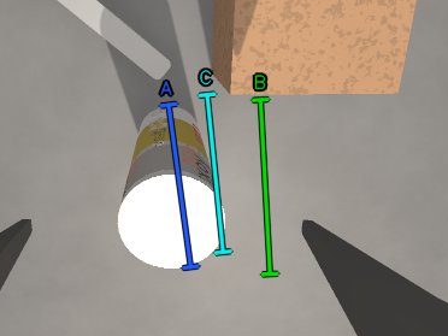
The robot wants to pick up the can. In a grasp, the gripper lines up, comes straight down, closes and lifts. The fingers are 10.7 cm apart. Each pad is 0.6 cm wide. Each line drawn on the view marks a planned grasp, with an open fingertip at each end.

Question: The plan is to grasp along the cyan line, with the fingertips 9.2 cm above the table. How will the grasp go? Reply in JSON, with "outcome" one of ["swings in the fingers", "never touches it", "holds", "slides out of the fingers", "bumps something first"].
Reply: {"outcome": "slides out of the fingers"}
